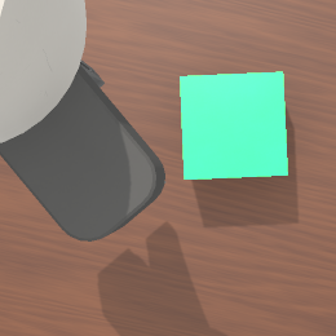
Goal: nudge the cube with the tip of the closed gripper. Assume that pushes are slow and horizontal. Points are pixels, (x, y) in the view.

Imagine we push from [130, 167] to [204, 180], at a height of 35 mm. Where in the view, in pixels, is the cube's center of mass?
[234, 128]

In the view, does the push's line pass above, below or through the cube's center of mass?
Below it

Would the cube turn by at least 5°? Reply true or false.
true
